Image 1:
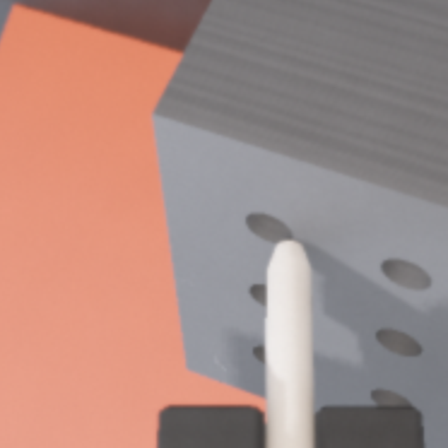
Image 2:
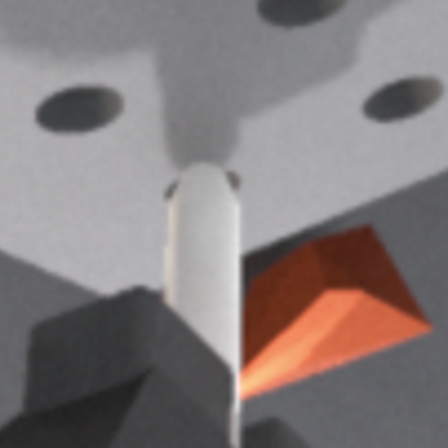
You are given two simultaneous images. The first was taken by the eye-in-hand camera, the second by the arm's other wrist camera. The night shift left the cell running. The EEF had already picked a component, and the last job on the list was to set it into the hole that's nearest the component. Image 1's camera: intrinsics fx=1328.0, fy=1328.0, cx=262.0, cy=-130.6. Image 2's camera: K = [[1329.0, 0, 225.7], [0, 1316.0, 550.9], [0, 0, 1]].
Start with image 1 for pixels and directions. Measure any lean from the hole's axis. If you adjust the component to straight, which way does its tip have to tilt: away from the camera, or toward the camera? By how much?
Toward the camera, 7 degrees
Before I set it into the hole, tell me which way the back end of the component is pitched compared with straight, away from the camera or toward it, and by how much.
Toward the camera by 7°
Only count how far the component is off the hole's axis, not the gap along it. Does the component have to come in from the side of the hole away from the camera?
Yes
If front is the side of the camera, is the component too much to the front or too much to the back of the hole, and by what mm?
Too much to the back, 0.8 mm.
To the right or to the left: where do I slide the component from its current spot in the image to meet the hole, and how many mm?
To the left, 2.5 mm
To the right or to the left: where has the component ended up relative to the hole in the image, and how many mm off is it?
To the right, 2.5 mm
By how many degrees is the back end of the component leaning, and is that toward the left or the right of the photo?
20°, toward the right.
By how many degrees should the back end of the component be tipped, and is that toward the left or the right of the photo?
20°, toward the left.
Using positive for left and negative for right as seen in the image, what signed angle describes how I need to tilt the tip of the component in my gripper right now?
-20°
